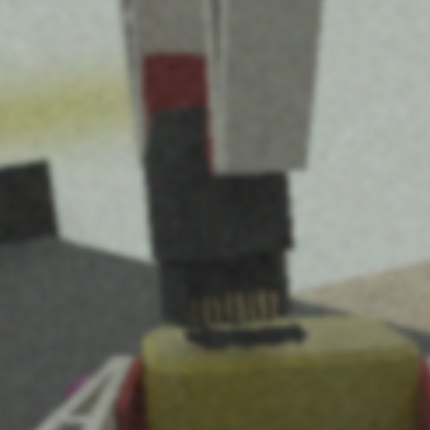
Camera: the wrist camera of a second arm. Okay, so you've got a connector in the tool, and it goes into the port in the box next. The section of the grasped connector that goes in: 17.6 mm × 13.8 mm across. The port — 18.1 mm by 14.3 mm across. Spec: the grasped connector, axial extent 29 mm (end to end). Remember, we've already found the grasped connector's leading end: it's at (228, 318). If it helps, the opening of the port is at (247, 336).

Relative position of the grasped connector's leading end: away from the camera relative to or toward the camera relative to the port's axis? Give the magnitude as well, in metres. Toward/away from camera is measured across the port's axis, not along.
Can't tell exactly from this view: somewhere between 0.011 m toward and 0.000 m. I'd look again from closer, or from another side.
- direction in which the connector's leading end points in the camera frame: [0.09, 0.99, 0.06]

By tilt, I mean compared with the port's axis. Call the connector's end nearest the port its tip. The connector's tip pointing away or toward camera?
toward

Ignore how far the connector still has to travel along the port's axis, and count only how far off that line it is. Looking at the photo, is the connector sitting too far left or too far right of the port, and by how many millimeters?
Too far left, 3 mm

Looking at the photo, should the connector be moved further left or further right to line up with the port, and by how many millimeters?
Further right, 3 mm
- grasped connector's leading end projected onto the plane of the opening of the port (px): (229, 341)
